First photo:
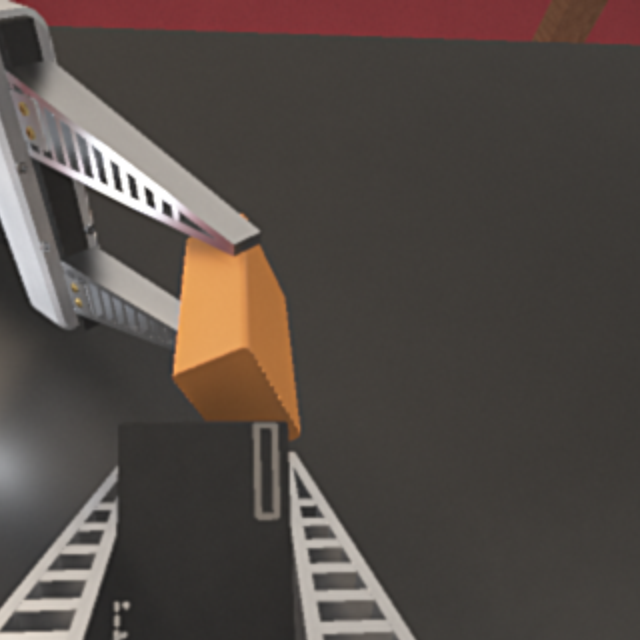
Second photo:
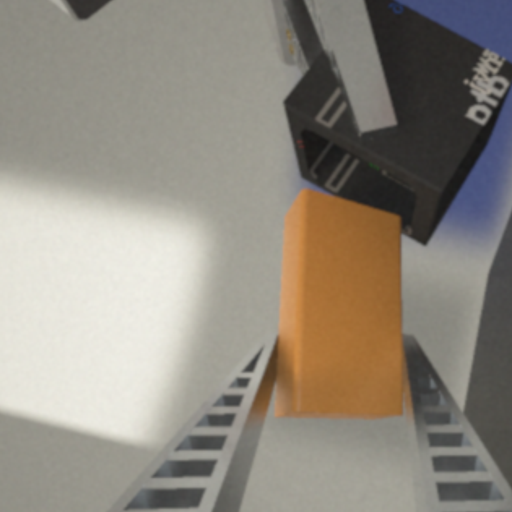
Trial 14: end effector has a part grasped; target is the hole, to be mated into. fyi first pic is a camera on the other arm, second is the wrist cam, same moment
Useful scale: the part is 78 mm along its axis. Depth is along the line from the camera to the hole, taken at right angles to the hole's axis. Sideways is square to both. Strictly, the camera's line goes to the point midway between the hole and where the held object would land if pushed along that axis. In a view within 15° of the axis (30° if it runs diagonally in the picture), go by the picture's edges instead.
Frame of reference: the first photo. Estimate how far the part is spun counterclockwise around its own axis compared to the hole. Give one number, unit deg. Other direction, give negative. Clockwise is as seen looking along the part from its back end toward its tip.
-26

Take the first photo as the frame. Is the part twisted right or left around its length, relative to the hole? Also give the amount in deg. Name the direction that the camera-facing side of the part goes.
Left, 26°

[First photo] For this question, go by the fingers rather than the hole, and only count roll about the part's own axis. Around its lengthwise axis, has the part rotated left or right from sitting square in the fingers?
Left

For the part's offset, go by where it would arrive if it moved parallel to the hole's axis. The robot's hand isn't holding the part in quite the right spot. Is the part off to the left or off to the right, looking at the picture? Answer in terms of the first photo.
It's off to the right.

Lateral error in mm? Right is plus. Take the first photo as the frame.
8 mm

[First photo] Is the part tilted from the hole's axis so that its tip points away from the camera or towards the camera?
Towards

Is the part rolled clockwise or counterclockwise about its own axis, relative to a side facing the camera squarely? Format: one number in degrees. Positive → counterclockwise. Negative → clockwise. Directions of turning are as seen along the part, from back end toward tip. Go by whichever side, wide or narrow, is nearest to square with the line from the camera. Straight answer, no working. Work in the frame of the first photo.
-26

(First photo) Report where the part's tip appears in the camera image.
x=240, y=408

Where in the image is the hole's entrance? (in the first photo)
x=214, y=446

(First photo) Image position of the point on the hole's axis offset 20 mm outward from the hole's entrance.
x=213, y=382

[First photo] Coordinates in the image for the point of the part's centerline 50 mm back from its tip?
x=239, y=313

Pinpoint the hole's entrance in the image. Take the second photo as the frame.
x=358, y=183

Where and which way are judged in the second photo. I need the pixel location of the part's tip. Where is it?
x=343, y=217

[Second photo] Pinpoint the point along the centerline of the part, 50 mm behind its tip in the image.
x=340, y=340

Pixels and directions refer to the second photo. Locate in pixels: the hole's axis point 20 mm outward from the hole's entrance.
x=331, y=224

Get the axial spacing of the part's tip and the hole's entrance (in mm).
12 mm

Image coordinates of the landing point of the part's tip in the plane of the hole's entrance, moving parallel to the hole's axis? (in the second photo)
x=358, y=195

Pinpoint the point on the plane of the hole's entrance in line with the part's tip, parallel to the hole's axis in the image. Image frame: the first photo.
x=241, y=446

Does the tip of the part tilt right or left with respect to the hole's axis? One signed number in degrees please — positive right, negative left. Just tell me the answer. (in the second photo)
-28

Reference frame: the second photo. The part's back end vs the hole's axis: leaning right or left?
Right
